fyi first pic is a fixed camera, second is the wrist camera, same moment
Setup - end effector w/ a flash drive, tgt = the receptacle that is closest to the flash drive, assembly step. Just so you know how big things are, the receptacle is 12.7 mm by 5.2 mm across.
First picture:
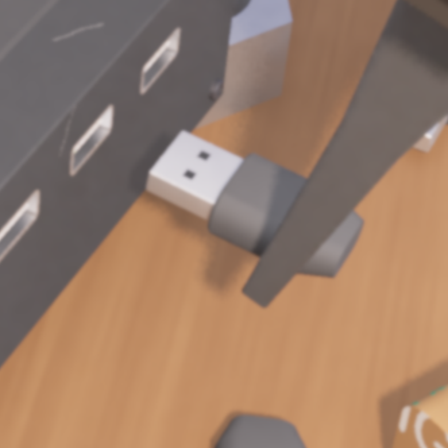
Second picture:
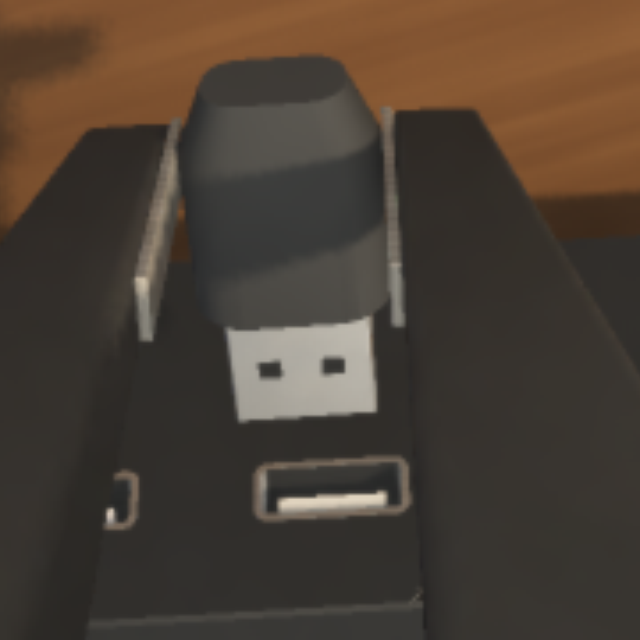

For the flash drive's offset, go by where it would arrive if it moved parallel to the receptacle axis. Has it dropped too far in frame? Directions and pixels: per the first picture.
No
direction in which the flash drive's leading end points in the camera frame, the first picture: [-0.83, -0.40, 0.40]
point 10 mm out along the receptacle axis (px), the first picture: (144, 162)
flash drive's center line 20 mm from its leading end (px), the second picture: (287, 215)
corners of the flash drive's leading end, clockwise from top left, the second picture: (238, 387), (375, 377), (377, 413), (237, 423)
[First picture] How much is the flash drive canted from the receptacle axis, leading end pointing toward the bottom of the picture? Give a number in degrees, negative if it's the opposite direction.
-3
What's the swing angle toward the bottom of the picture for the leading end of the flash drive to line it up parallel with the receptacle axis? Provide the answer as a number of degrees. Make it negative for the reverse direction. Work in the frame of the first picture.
3
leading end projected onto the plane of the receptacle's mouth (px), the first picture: (96, 131)
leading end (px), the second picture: (307, 400)
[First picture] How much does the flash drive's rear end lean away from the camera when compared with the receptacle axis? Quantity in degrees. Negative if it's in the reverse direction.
4
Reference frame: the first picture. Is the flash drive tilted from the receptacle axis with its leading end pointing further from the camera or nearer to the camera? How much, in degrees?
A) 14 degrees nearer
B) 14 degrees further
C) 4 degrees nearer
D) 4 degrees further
C
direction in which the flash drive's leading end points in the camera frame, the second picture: [0.05, 0.85, 0.52]
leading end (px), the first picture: (163, 159)
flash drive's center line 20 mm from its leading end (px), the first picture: (273, 212)
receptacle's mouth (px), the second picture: (331, 488)
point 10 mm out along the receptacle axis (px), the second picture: (325, 413)
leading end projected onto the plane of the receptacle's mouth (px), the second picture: (316, 497)
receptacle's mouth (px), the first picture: (91, 139)
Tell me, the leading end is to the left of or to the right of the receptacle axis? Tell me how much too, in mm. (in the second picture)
1.4 mm left
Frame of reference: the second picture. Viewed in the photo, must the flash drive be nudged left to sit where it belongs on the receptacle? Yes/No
No
